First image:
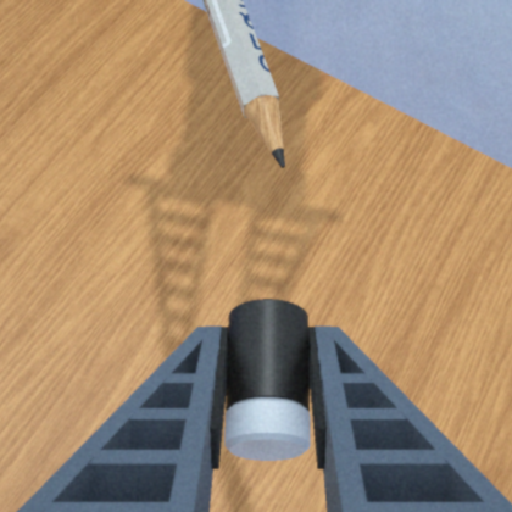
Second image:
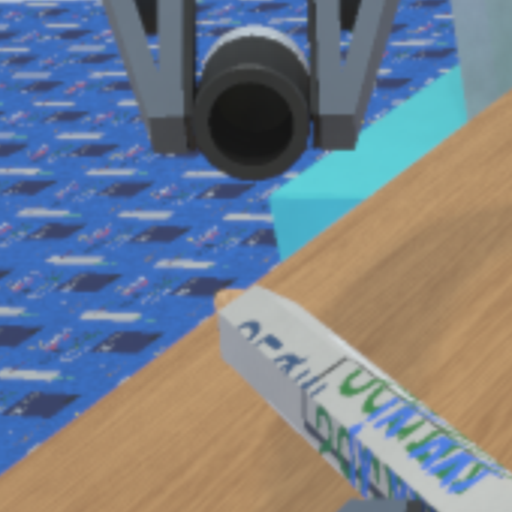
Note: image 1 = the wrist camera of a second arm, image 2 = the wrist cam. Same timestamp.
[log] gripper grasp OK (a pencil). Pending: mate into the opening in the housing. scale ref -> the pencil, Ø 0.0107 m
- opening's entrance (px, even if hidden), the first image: (268, 316)
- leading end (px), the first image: (283, 167)
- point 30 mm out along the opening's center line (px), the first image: (269, 197)
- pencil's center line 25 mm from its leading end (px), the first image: (254, 87)
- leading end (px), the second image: (217, 293)
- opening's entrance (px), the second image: (251, 124)
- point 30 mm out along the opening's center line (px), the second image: (244, 180)
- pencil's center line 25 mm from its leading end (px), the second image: (274, 343)
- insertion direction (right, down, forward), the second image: [-0.11, -0.42, 0.90]
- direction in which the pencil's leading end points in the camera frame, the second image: [-0.40, -0.32, 0.86]
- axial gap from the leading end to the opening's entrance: 46.0 mm
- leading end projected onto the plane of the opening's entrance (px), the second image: (231, 192)
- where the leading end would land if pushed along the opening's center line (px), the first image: (283, 335)
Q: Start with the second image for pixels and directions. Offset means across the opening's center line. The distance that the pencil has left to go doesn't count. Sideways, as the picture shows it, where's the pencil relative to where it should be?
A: Too far left
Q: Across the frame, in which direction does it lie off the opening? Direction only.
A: left
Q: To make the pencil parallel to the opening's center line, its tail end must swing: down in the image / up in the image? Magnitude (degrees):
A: down, 4°
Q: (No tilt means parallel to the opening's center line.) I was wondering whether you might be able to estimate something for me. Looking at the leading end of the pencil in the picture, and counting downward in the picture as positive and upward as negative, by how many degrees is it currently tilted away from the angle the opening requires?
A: +4°
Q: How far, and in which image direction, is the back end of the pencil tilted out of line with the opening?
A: 18° to the right
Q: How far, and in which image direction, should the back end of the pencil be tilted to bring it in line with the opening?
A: 18° to the left
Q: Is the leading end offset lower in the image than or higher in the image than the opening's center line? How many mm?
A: lower, 9.9 mm
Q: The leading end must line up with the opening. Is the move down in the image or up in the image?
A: up
